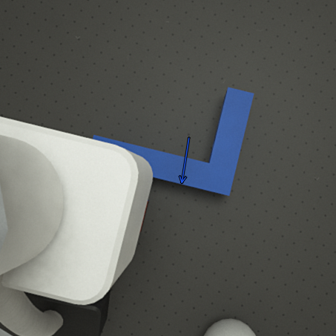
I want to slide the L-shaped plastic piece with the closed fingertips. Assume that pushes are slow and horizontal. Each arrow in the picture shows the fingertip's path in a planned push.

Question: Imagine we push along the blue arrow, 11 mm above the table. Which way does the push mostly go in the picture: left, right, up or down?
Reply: down

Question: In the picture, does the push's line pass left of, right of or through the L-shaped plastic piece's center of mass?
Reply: Through it

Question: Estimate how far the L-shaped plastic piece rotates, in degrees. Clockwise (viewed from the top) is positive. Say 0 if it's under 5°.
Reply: 0
